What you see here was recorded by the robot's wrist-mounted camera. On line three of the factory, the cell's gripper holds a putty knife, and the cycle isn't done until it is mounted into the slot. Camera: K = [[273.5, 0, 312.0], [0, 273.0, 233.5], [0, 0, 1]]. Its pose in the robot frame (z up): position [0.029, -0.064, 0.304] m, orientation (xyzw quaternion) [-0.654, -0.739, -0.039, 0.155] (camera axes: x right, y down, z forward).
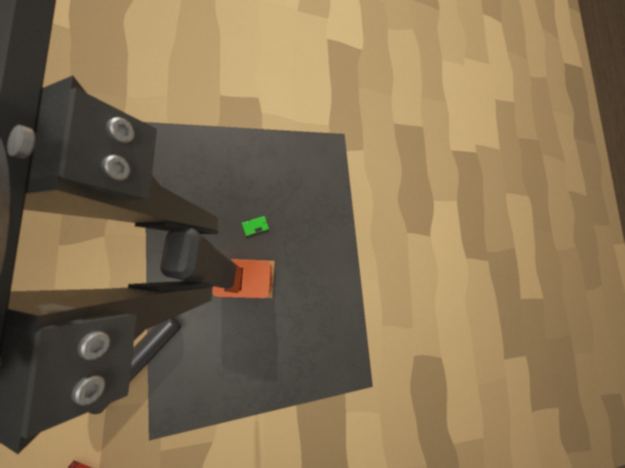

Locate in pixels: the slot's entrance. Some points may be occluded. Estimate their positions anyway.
(240, 279)
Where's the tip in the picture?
(240, 281)
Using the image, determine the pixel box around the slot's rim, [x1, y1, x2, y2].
[237, 267, 243, 291]
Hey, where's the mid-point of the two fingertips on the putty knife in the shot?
(201, 257)
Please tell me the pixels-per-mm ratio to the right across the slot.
1.1
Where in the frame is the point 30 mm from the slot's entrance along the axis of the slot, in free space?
(235, 279)
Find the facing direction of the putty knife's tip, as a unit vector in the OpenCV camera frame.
[-0.12, 0.23, 0.97]
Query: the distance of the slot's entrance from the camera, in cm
26.6 cm
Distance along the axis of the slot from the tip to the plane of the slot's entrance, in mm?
Unclear from nearly end-on: probably 4 to 32 mm. A look from the side would help.
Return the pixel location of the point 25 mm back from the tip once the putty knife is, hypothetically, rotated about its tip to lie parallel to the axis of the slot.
(235, 281)
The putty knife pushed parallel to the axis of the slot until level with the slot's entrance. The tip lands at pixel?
(244, 280)
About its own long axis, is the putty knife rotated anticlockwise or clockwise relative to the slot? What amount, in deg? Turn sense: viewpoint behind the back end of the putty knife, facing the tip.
clockwise, 2 degrees
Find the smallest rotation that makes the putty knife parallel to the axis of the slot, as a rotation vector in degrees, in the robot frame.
[0, 4, 1]
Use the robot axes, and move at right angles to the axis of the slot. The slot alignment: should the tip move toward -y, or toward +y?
-y
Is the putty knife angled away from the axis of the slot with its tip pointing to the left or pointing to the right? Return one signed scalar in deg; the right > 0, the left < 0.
0
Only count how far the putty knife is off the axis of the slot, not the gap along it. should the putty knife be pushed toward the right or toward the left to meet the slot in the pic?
toward the left
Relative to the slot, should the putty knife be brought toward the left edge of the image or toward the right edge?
It should be brought toward the left edge.
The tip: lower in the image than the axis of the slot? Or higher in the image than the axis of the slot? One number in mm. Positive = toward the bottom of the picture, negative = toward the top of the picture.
1.3
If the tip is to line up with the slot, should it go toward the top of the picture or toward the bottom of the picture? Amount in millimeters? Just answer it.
up, 1.3 mm
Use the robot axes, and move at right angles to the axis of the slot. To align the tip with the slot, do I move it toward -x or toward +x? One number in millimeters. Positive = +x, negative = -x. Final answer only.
-1.0
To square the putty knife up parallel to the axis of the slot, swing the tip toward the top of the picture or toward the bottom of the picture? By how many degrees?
up, 4 degrees
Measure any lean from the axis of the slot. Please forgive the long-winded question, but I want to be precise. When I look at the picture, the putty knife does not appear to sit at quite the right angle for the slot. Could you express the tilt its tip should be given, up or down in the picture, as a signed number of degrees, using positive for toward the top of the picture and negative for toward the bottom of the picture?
+4°
